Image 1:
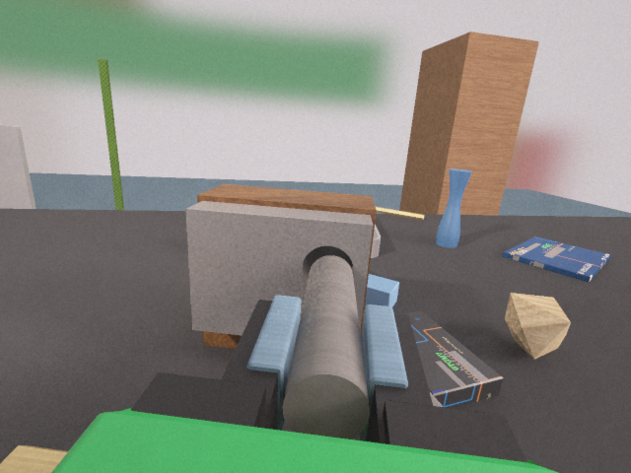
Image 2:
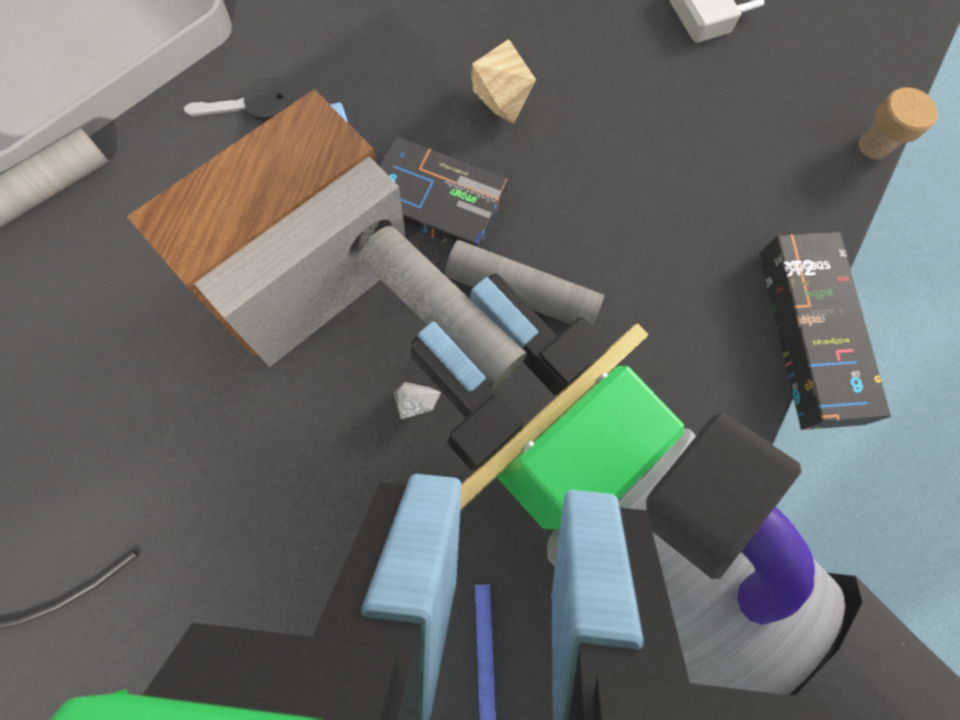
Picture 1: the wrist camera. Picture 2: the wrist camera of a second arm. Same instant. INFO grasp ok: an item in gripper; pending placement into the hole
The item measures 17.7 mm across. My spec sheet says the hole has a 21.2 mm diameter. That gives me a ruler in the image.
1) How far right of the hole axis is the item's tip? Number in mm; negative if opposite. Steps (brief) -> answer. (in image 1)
Tip at (330, 276), hole at (327, 270)
Gap along the axis ≈ 2.6 mm
Pushed straight in, it lands at (331, 273)
Its miss has a component of 3.9 px right
Scale that way ≈ 2.45 px/mm
Offset = 3.9 / 2.45 = 1.6 mm
So: 1.6
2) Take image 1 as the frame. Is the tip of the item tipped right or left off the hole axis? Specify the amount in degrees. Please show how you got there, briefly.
Tip at (330, 276)
50 mm back along its center line: (328, 350)
If it were straight, that would be at (321, 354)
The difference has a component of 6.1 px right
At about 3.84 px/mm, that's 6.1 / 3.84 = 1.6 mm
Its back end leans asin(1.6 / 50) = 2° that way, so its tip points left
So: Left, 2°
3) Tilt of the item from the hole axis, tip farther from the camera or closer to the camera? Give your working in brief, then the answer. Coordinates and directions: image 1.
If it were straight, the item would be seen about 24° from end-on
It's seen about 23° from end-on
Its back end leans 24 - 23 = 1° closer to the camera, so its tip points farther from the camera
So: Farther
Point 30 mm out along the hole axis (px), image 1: (322, 306)
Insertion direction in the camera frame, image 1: [0.09, -0.30, 0.95]
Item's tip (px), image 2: (378, 244)
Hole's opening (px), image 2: (370, 241)
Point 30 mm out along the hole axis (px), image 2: (422, 295)
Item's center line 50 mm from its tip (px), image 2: (470, 333)
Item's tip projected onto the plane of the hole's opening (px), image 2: (374, 240)
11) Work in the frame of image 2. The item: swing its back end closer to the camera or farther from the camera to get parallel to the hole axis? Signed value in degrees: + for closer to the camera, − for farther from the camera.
-1
